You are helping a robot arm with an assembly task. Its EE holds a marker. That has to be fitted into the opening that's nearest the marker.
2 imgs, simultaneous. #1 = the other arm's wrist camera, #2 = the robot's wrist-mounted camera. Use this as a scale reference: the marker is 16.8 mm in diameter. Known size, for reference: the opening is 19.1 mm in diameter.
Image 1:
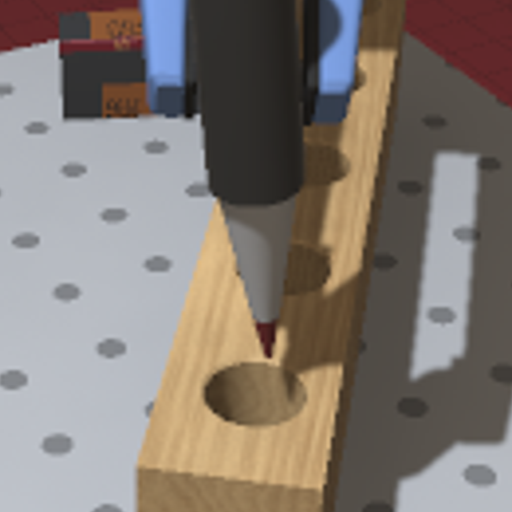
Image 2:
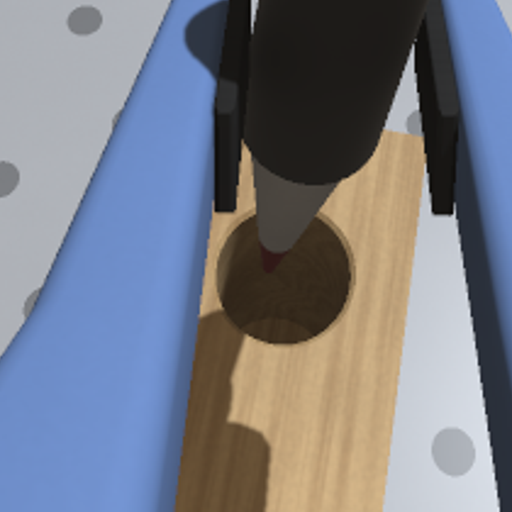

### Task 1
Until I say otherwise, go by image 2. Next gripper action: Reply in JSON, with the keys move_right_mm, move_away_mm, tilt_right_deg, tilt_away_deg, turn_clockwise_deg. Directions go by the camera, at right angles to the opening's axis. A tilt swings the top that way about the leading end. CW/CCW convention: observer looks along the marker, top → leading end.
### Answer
{"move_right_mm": 2.1, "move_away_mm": 2.4, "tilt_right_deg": -5, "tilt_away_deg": -1, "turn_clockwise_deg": 0}
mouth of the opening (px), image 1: x=255, y=391
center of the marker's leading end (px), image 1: x=268, y=355
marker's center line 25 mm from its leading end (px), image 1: x=260, y=245
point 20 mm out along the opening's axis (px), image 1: x=258, y=305
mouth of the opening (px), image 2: x=283, y=271
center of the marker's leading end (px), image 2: x=268, y=266
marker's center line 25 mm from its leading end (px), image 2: x=293, y=175
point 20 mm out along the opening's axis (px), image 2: x=290, y=205
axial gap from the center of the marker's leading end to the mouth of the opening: 6.8 mm
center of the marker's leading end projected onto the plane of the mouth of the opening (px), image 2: x=266, y=287
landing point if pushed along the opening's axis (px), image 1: x=267, y=383
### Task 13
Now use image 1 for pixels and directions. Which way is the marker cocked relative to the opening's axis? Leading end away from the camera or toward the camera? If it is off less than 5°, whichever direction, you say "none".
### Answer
none
